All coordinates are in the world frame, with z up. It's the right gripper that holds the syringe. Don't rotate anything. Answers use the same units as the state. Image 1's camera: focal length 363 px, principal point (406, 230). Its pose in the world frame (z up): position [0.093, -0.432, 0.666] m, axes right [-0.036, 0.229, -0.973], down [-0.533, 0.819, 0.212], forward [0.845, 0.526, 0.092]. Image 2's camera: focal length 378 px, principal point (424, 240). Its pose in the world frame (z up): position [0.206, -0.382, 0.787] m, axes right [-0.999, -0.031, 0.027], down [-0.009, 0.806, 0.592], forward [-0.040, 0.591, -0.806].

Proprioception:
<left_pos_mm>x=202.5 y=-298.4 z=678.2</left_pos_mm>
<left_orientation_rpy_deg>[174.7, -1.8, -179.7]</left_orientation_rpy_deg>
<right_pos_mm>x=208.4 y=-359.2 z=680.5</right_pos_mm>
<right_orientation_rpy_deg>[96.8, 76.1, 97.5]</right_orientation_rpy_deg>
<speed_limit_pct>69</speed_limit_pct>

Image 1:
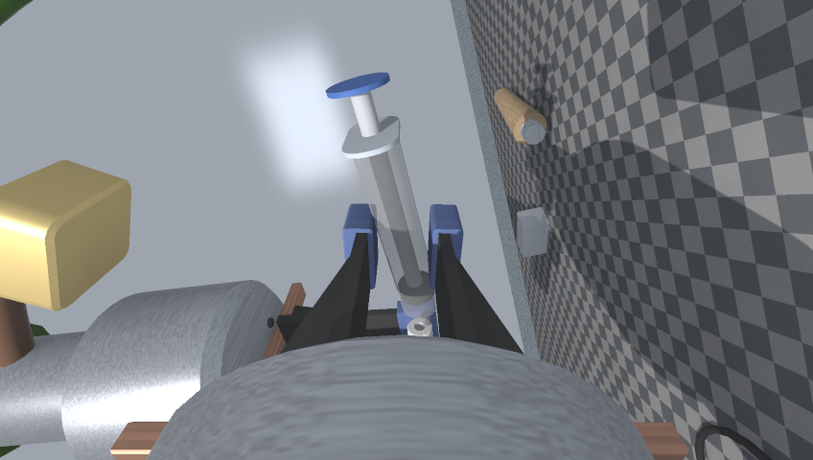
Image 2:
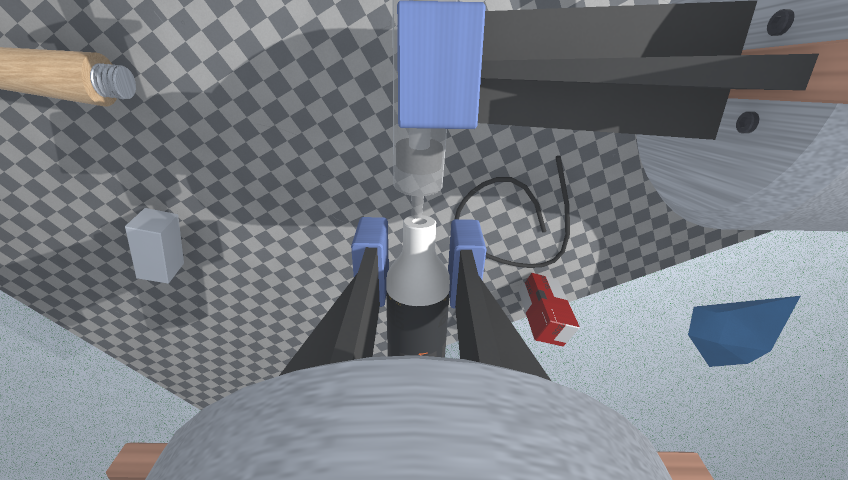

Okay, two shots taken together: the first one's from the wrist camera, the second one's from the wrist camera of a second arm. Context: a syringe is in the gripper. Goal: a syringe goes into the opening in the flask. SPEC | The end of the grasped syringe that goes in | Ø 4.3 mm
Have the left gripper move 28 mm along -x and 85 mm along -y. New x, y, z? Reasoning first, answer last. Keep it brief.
Now at x=202.5 y=-298.4 z=678.2
Move by x=-28.0 y=-85.0 z=0.0
x: 202.5 - 28.0 = 174.5
y: -298.4 - 85.0 = -383.4
z: 678.2 + 0.0 = 678.2
Answer: x=174.5 y=-383.4 z=678.2

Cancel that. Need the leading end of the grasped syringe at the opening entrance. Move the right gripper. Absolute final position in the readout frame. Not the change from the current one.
x=207.5 y=-359.3 z=683.7
